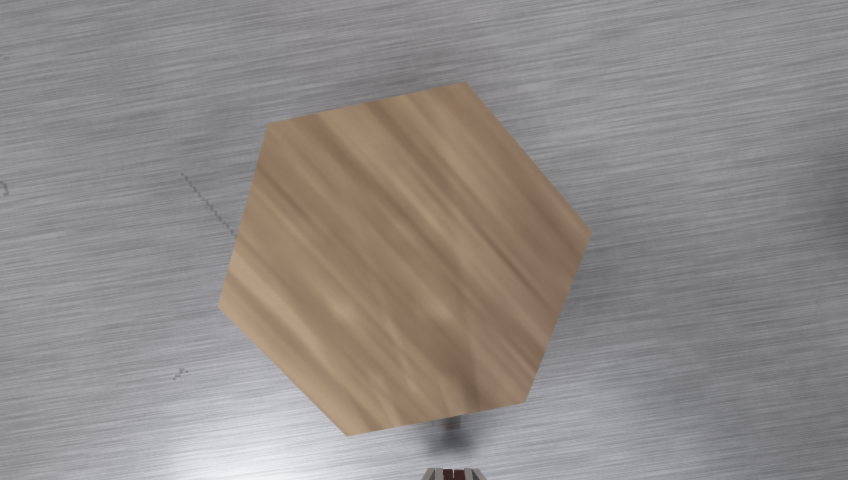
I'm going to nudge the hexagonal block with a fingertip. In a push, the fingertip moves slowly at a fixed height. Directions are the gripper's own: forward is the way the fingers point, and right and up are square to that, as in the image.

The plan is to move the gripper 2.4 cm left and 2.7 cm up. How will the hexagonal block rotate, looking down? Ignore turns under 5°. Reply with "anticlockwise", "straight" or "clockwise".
clockwise
